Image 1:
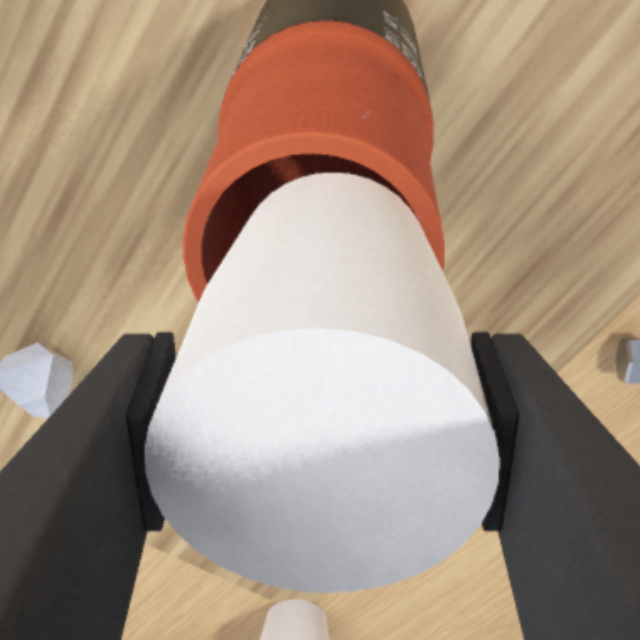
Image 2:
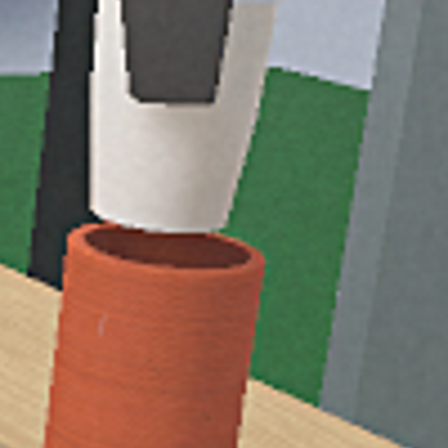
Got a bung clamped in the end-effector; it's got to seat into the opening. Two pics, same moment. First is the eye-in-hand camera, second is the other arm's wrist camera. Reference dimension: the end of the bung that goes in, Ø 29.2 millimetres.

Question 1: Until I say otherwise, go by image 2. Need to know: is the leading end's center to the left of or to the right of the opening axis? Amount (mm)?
left, 2 mm
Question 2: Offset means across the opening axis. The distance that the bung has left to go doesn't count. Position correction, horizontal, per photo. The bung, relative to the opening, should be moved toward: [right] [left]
Right
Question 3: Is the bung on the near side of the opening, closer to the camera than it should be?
No
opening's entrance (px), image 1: (313, 263)
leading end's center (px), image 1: (333, 262)
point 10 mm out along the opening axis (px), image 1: (309, 301)
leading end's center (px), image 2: (158, 216)
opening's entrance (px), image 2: (166, 246)
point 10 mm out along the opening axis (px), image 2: (173, 191)
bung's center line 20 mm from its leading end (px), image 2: (173, 106)
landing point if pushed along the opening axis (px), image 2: (155, 240)
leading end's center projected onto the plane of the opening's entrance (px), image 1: (334, 246)
